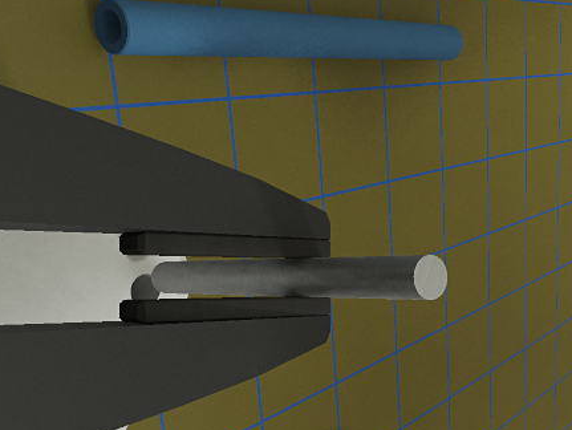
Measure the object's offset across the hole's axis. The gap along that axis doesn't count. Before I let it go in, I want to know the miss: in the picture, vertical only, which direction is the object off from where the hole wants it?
Up
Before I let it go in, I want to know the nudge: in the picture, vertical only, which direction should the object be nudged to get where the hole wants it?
Down
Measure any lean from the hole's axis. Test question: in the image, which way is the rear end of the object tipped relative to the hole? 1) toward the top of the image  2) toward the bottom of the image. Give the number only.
1
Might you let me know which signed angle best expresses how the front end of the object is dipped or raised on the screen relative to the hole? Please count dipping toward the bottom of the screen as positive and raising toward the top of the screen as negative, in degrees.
+5.7°
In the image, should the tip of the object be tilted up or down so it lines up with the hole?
up
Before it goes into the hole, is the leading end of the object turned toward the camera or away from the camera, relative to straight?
away
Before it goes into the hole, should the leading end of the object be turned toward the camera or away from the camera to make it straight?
toward
